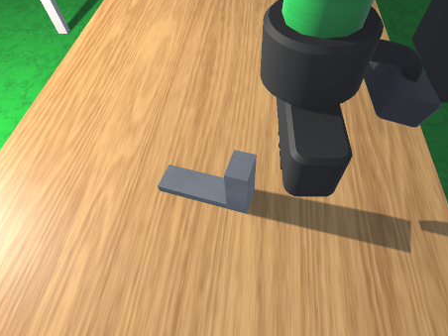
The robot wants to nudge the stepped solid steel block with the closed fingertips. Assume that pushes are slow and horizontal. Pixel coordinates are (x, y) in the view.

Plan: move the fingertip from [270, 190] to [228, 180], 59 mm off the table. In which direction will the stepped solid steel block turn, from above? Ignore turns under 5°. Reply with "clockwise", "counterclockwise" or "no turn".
clockwise
